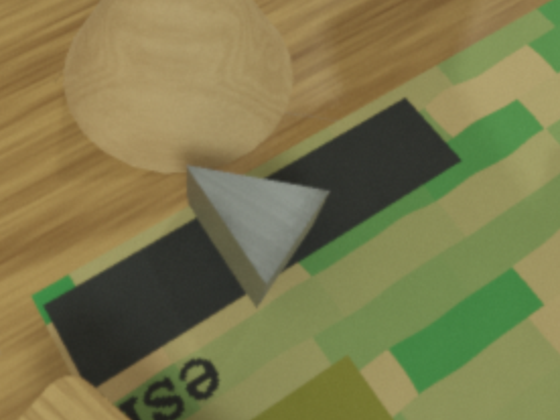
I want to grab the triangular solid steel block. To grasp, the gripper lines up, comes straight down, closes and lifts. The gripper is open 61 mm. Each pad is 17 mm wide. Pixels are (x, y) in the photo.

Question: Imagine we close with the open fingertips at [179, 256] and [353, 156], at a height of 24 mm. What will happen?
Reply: It's held firmly, and lifts cleanly.
